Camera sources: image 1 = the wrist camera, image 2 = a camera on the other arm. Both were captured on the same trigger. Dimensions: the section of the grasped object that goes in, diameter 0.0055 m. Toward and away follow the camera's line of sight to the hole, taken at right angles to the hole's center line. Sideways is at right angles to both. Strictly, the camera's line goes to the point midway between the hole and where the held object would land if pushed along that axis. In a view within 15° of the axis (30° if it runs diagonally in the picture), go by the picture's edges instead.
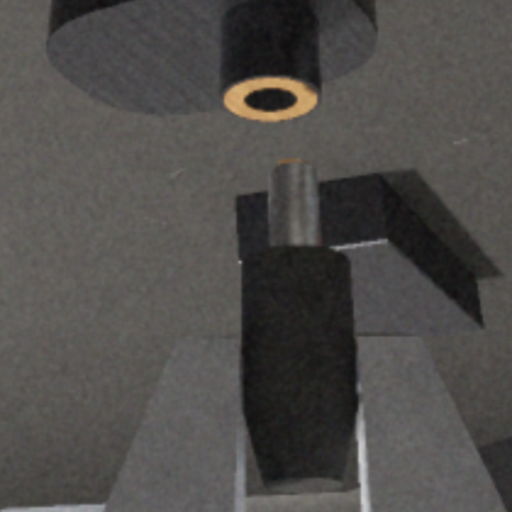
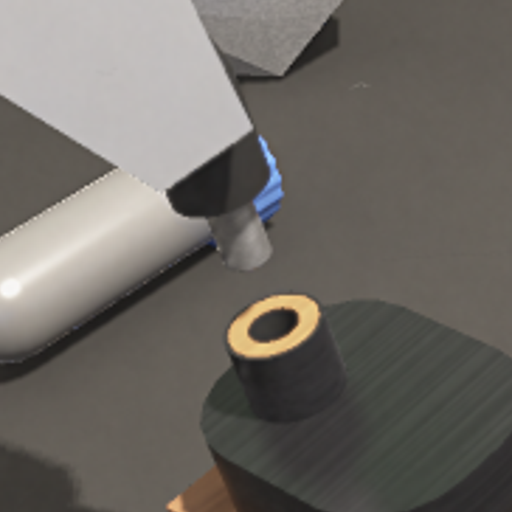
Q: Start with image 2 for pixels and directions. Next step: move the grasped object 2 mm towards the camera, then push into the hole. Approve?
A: Yes. It's already straight, so go ahead.
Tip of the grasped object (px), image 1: (292, 165)
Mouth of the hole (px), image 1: (270, 99)
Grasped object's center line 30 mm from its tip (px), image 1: (302, 459)
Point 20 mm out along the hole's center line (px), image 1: (274, 273)
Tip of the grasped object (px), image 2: (250, 261)
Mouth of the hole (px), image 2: (273, 325)
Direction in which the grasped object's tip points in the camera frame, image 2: [0.17, 0.82, 0.55]
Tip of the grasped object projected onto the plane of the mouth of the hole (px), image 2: (270, 314)
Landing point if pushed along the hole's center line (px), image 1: (290, 100)
